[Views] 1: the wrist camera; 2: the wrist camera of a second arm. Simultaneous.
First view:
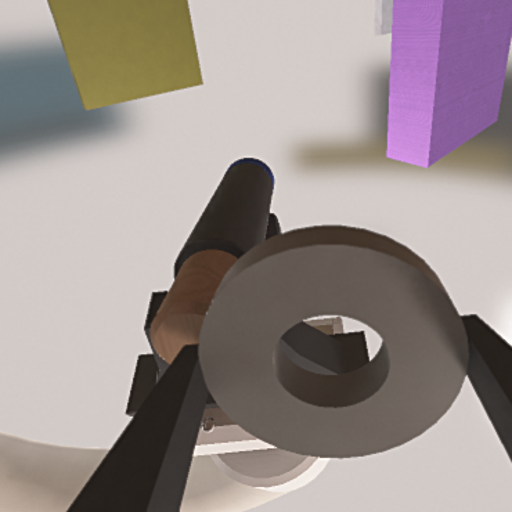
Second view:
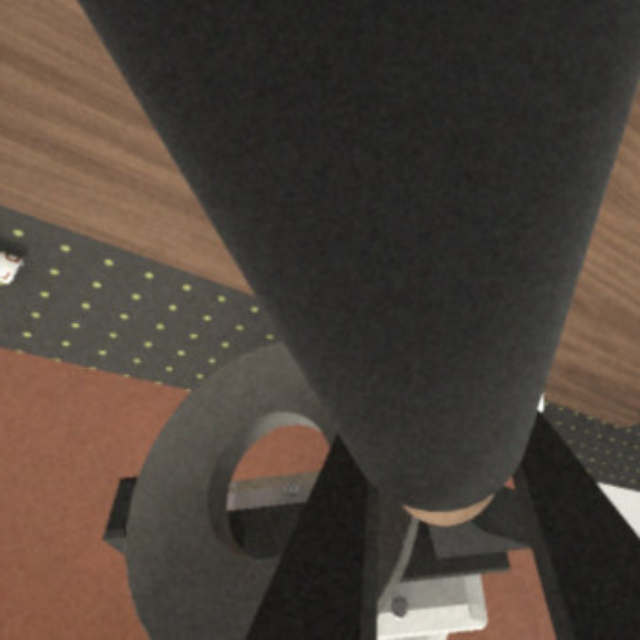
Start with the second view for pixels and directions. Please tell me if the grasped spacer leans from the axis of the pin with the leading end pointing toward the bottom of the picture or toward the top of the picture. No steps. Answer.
down
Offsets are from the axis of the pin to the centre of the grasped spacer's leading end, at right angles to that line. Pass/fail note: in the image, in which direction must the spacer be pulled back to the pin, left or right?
Right
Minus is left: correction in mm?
35 mm
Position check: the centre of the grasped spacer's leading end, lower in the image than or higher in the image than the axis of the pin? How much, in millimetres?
2 mm lower
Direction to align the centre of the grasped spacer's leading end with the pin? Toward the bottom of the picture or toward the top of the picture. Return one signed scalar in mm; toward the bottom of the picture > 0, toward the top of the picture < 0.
-2
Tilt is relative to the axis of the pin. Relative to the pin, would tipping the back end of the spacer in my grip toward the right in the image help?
No
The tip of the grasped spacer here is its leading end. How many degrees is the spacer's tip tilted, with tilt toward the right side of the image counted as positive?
-3.4°
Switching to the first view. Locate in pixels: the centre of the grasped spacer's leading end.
[329, 333]
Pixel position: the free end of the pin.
[192, 343]
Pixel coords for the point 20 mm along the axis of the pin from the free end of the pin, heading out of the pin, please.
[164, 420]
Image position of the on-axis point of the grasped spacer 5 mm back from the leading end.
[330, 349]
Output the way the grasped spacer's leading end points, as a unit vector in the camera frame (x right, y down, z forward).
[0.05, -0.32, 0.95]
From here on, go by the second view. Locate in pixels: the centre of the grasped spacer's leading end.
[269, 479]
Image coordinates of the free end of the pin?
[442, 458]
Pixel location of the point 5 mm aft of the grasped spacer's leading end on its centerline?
[278, 484]
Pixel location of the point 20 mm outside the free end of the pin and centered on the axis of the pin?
[445, 483]
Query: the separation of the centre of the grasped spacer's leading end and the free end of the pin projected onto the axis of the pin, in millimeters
2
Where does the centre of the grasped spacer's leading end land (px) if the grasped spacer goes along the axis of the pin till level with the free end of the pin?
[266, 476]
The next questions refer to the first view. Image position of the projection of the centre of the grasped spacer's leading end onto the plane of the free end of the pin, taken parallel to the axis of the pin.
[329, 327]
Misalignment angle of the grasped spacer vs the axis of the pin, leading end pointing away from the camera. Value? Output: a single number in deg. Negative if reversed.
0.4
